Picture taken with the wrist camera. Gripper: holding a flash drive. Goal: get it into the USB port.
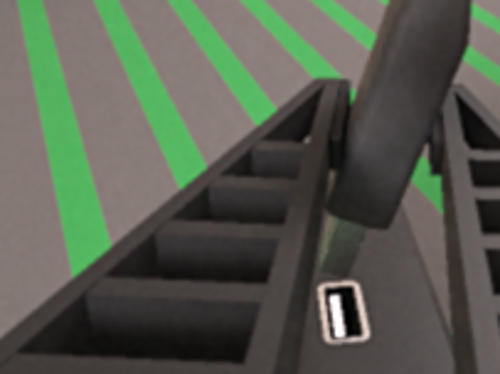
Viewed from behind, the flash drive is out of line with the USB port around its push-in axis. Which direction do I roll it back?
Counterclockwise
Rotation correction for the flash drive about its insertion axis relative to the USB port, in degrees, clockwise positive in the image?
-11
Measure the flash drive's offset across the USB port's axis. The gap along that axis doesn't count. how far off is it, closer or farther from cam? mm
farther, 2 mm
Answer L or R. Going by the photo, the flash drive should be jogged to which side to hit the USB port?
R
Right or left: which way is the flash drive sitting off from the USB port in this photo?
left
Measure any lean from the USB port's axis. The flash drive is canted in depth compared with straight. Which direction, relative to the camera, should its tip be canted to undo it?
Toward the camera
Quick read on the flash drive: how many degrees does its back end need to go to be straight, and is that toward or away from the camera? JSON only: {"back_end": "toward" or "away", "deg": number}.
{"back_end": "away", "deg": 6}
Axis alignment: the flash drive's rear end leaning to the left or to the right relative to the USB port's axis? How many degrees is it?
17° right
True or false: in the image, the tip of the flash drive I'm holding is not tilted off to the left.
False
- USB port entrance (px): (342, 310)
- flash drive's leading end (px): (336, 249)
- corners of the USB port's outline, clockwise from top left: (323, 287), (353, 284), (364, 336), (330, 339)
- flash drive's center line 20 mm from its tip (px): (378, 141)
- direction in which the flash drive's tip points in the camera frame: [-0.32, 0.82, 0.47]
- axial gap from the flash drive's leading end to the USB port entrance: 10 mm
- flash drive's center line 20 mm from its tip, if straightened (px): (335, 128)
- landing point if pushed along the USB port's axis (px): (336, 301)
